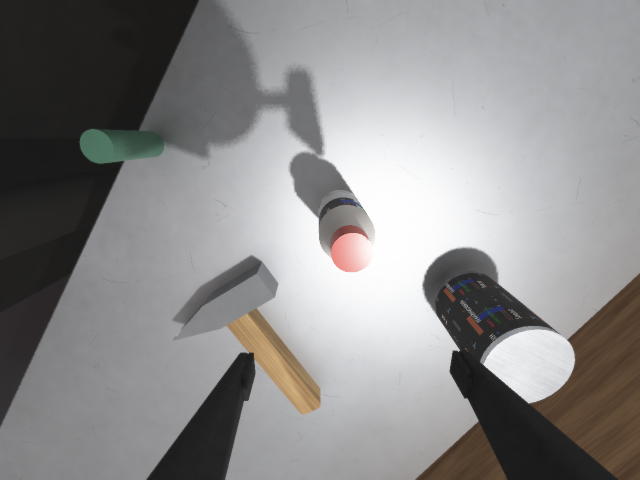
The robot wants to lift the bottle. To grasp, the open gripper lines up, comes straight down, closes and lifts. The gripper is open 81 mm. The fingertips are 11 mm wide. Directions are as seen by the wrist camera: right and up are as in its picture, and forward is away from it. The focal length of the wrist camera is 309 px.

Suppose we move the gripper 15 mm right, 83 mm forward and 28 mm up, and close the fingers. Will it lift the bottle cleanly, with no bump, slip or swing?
No.

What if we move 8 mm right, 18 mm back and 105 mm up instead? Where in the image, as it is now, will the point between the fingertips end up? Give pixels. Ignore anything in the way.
[381, 87]

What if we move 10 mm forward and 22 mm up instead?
[350, 303]

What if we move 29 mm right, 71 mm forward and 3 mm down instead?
[385, 323]

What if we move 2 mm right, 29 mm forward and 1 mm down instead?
[351, 341]
